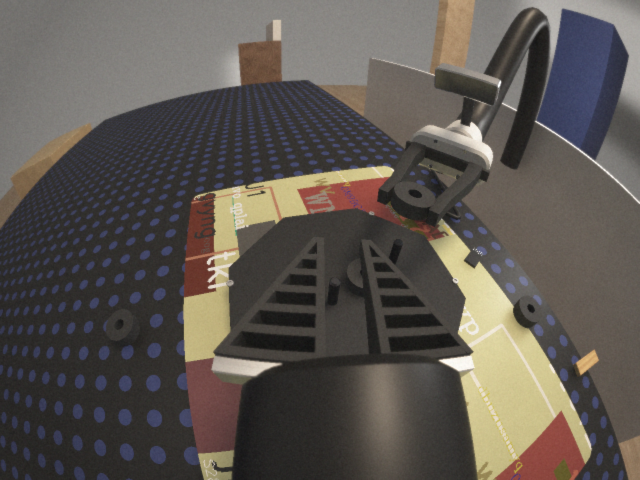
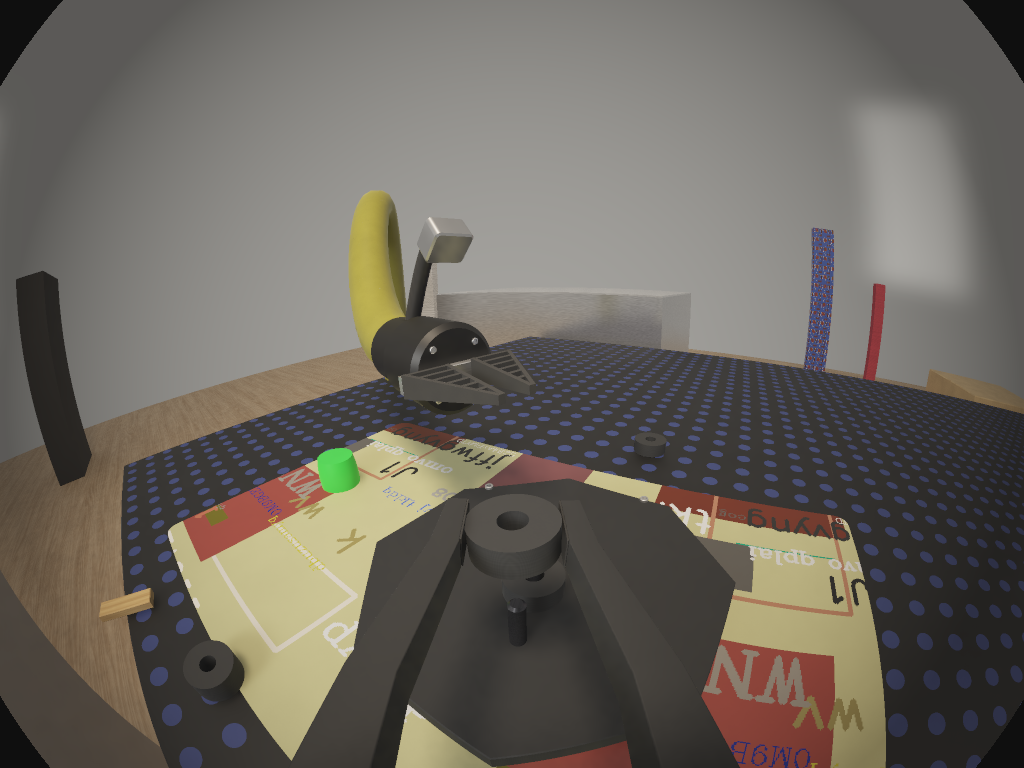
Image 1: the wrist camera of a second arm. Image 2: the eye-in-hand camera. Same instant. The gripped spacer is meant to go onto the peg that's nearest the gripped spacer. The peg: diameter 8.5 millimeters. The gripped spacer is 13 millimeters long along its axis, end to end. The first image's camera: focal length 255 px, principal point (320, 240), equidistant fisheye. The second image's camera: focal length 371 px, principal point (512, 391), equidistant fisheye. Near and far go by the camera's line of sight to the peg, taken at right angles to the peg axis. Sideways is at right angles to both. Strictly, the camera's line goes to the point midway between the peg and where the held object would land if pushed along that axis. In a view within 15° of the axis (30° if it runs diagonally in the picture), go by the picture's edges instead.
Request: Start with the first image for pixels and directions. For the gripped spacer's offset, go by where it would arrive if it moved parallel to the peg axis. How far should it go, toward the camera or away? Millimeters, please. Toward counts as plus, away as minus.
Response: +3.3 mm
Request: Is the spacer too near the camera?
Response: No
